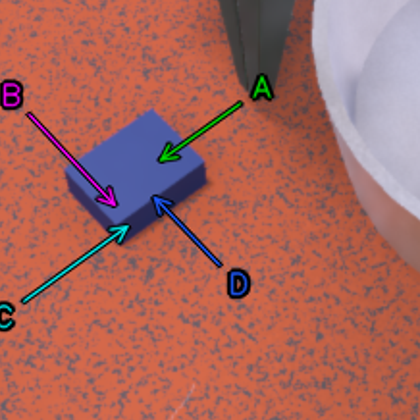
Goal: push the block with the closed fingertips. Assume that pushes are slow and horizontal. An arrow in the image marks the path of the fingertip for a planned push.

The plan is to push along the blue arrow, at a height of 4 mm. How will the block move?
It slides along with almost no turn.
